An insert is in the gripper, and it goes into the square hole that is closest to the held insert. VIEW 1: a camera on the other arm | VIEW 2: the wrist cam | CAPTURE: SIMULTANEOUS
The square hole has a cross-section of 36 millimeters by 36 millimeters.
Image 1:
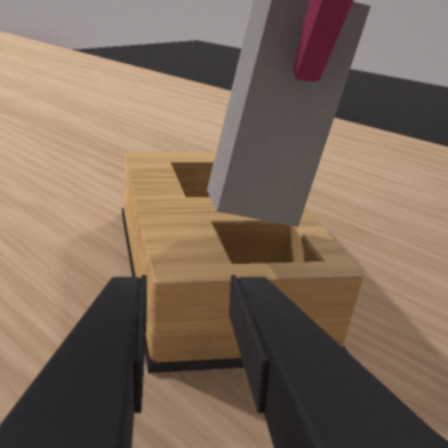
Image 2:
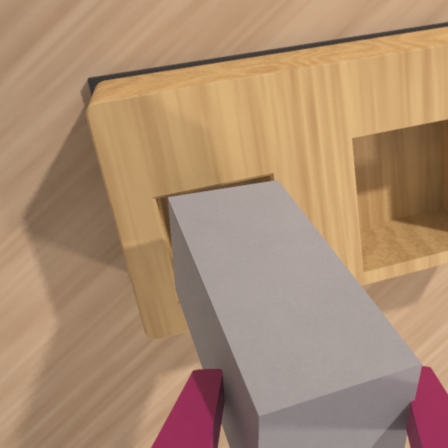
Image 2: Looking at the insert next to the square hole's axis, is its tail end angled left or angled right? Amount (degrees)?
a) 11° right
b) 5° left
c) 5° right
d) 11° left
c

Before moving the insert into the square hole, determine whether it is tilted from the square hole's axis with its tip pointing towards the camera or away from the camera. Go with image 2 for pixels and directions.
Towards

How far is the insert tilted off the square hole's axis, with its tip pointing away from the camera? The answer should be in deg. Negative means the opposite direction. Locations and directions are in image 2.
-11

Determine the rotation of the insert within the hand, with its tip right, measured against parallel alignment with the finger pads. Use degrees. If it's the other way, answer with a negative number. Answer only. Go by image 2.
-22

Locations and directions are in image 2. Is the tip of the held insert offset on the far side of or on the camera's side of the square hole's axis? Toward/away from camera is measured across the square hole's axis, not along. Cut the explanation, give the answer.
Camera's side

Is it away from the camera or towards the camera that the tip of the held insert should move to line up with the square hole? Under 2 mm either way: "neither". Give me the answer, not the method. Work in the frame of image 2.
Away

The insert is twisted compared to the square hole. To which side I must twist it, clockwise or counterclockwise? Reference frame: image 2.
Counterclockwise
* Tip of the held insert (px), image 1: [249, 207]
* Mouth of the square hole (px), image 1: [264, 240]
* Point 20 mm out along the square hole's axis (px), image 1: [271, 195]
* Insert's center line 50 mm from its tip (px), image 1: [287, 75]
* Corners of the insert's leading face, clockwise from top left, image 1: [207, 190], [278, 203], [298, 227], [216, 211]
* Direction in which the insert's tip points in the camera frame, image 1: [-0.20, 0.89, 0.41]
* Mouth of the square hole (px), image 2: [224, 239]
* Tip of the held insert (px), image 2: [226, 235]
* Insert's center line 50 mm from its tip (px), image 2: [289, 355]
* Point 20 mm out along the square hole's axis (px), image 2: [234, 267]
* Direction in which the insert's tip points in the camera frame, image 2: [-0.40, -0.47, 0.79]
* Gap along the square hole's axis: 15.0 mm
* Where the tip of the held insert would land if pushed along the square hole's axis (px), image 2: [219, 216]
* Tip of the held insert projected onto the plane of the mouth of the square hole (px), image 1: [245, 240]

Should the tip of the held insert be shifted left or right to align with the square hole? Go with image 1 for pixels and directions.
Right

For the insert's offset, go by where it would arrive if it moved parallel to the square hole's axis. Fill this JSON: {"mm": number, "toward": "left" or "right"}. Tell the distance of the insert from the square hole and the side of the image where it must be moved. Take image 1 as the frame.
{"mm": 7.7, "toward": "right"}
